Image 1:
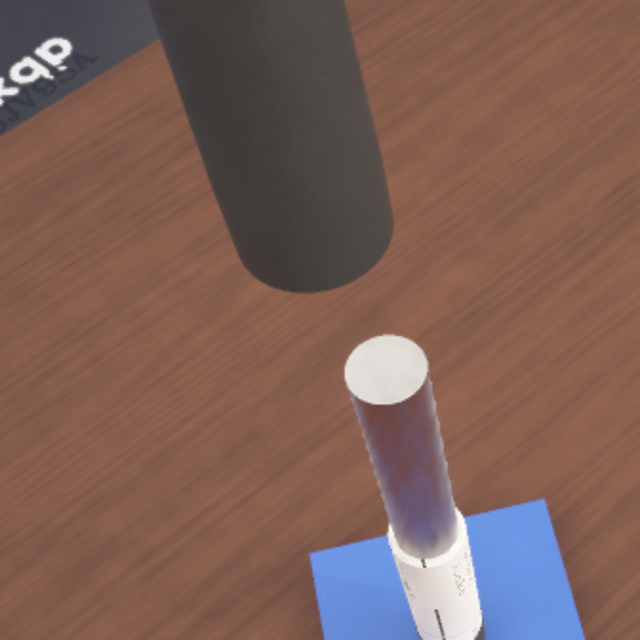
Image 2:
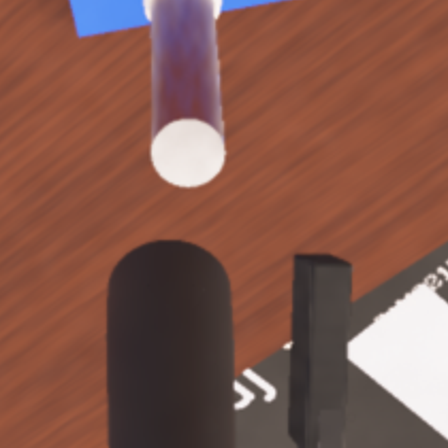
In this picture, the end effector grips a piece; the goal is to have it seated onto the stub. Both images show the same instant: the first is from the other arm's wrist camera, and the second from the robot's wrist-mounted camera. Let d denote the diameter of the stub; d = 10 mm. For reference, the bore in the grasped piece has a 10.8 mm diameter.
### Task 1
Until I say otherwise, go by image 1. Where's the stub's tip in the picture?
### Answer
(386, 369)

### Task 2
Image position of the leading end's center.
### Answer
(315, 231)

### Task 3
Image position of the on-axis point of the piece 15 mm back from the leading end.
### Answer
(280, 114)

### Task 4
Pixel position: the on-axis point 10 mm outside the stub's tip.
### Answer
(373, 319)

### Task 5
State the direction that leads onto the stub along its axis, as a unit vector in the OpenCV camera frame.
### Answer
[0.06, 0.46, 0.89]

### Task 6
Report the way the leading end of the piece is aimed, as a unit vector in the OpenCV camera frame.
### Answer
[0.06, 0.46, 0.89]

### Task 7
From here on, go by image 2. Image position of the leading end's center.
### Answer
(169, 291)

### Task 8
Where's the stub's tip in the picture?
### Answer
(188, 153)

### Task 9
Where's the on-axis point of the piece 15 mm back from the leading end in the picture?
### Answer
(170, 367)

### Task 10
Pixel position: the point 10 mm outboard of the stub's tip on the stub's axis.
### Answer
(189, 193)

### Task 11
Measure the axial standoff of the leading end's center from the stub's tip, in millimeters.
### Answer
28.1

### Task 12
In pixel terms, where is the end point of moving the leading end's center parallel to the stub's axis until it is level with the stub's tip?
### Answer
(166, 170)

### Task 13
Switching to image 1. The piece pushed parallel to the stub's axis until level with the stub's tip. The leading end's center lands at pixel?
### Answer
(361, 388)

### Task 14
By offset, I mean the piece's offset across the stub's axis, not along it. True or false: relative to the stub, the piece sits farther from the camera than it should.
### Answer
False

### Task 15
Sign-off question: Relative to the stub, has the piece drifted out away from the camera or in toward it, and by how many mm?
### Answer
In toward the camera, 1.8 mm

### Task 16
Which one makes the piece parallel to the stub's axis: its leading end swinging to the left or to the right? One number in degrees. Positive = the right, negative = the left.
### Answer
0

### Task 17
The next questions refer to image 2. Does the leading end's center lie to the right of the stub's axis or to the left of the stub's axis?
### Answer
left

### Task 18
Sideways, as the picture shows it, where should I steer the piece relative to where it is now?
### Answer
Further right
